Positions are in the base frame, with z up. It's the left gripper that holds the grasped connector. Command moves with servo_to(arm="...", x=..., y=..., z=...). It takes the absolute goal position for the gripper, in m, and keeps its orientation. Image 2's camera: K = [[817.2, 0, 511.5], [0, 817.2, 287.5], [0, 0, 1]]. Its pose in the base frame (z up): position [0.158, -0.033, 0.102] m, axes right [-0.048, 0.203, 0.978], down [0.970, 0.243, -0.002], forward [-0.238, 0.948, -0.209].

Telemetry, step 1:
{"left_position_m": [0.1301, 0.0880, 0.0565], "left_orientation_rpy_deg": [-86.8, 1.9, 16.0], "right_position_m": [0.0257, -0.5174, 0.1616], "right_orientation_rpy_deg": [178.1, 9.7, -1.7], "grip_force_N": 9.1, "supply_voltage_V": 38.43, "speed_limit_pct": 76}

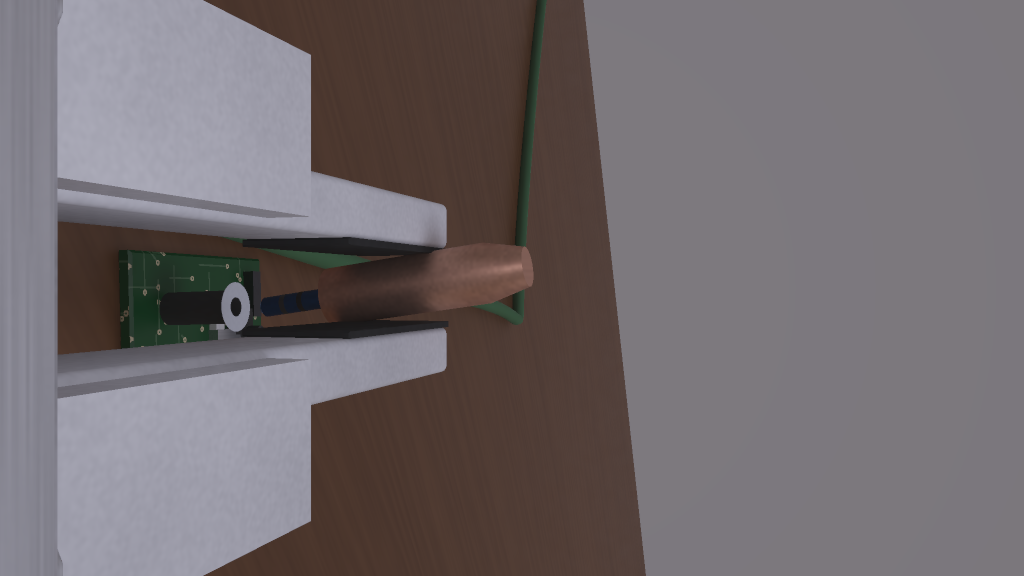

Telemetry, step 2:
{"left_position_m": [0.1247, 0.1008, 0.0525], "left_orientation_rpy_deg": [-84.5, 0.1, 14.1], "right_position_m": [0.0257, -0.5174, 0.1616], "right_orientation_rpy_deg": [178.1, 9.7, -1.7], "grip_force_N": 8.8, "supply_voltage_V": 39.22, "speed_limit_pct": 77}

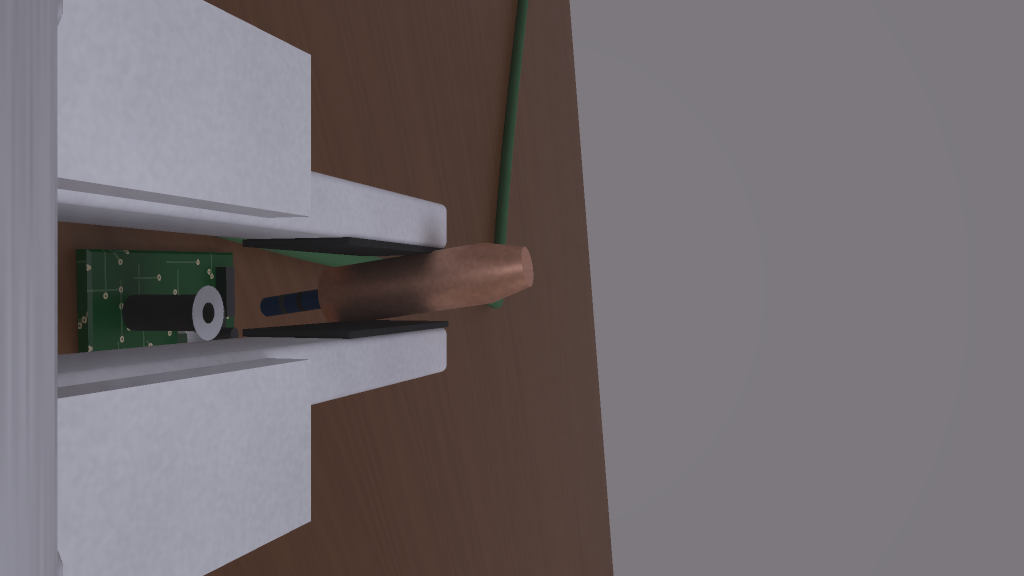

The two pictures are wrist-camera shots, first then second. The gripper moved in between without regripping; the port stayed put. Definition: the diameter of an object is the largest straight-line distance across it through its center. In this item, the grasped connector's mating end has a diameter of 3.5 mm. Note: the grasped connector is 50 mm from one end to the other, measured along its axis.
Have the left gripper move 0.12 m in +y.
servo_to(arm="left", x=0.1247, y=0.2208, z=0.0525)
